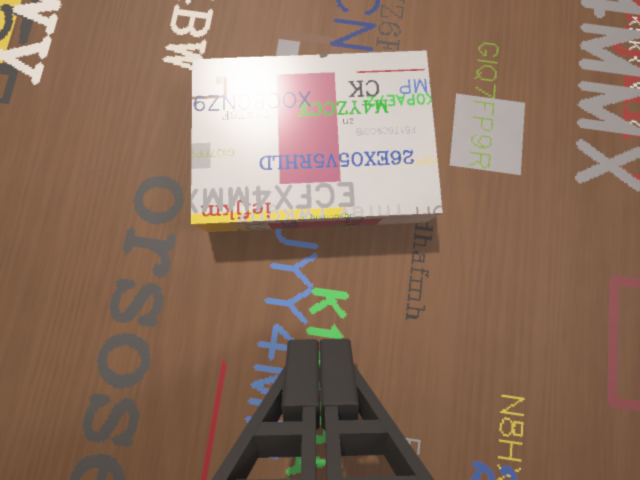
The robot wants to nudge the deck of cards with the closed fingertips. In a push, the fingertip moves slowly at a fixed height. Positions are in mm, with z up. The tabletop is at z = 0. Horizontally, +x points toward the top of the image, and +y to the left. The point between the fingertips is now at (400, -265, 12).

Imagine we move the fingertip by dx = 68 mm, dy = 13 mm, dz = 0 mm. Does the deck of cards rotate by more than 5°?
Yes.

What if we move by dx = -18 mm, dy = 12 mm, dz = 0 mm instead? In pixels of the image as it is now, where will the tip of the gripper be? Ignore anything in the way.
(280, 407)
